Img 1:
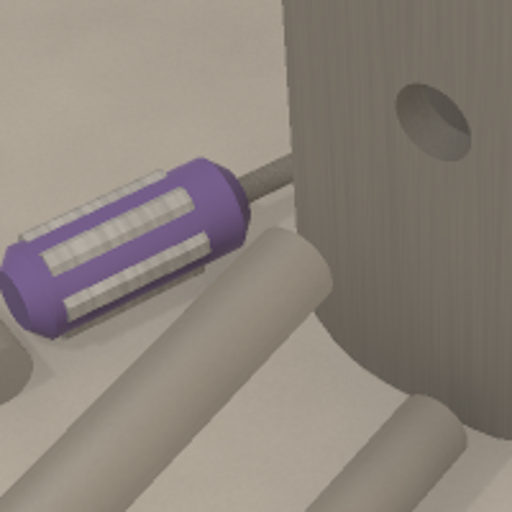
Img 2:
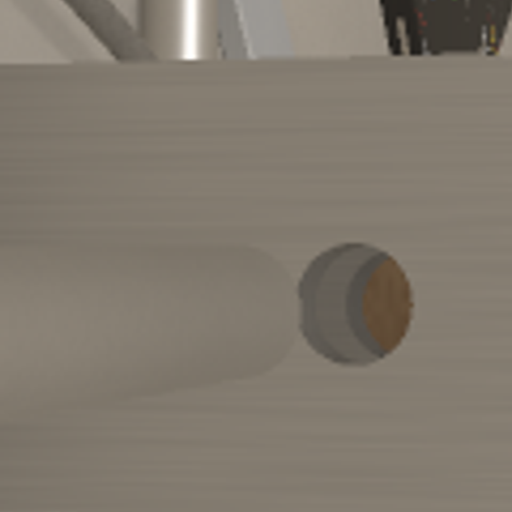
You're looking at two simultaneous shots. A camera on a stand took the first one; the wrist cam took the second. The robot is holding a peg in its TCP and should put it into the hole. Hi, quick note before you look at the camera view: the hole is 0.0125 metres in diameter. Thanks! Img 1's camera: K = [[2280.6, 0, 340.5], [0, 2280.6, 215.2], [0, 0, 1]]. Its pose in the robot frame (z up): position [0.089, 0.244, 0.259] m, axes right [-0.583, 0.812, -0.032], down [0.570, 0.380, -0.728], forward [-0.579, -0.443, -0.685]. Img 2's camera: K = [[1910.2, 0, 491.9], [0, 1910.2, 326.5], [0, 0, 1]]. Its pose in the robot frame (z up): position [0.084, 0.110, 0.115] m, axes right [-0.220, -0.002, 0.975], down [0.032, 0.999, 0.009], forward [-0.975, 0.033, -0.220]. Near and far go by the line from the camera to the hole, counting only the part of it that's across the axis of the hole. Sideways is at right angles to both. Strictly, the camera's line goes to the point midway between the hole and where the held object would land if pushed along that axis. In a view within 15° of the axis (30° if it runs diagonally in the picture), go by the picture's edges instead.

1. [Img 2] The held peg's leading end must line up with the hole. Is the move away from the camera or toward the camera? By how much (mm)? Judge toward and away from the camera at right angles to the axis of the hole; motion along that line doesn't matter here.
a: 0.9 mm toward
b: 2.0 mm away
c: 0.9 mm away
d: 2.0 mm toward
a

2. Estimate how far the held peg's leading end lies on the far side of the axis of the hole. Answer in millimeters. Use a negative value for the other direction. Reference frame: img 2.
0.9

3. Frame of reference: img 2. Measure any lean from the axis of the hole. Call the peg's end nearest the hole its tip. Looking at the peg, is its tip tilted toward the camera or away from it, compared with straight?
toward

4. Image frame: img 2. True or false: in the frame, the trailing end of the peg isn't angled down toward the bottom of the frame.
False

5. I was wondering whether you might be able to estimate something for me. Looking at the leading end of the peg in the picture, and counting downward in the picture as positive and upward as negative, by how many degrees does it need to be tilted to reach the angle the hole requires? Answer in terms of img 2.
+2.0°

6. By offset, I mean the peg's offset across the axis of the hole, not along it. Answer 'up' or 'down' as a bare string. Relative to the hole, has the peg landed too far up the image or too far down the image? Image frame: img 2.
down

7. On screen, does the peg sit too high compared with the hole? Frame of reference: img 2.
No
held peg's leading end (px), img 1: (295, 263)
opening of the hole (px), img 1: (433, 122)
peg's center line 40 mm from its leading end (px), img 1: (95, 471)
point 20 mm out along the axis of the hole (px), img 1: (343, 206)
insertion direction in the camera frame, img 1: [0.60, -0.56, 0.57]
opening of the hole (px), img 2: (353, 304)
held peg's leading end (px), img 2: (237, 311)
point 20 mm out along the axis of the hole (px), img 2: (290, 303)
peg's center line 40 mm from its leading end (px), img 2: (9, 333)
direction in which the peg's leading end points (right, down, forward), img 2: [0.25, -0.04, 0.97]
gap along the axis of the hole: 31.3 mm
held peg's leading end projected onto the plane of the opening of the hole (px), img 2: (345, 312)
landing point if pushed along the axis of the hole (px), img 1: (438, 130)
